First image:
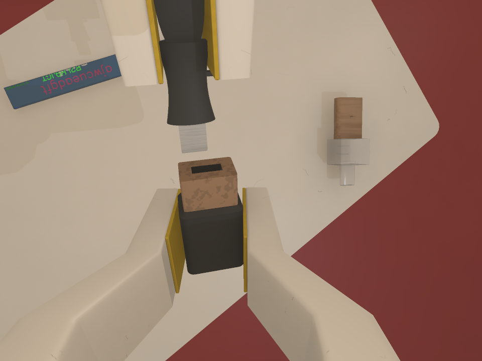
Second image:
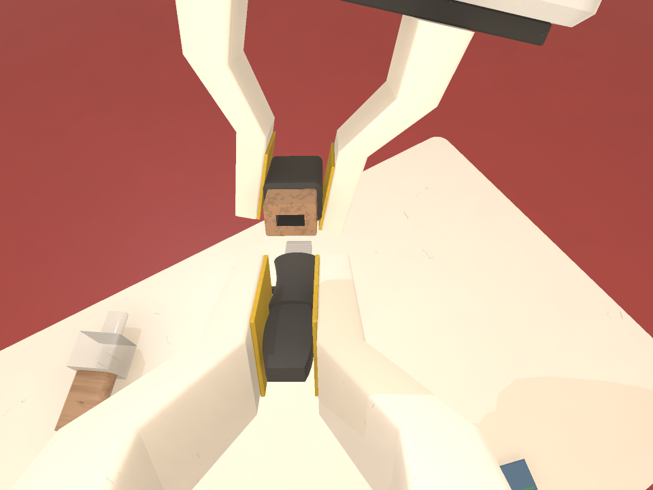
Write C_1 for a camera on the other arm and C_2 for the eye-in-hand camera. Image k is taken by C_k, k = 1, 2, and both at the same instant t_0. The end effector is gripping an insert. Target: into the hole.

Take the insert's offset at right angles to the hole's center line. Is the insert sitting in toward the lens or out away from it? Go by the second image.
out
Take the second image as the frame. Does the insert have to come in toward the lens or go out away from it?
in
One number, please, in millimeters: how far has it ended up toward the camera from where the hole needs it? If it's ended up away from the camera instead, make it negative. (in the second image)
-6.4 mm
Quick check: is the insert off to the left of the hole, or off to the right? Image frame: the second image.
It's off to the right.
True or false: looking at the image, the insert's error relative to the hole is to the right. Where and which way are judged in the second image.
True
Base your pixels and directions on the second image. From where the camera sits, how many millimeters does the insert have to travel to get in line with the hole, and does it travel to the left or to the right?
3.6 mm, to the left
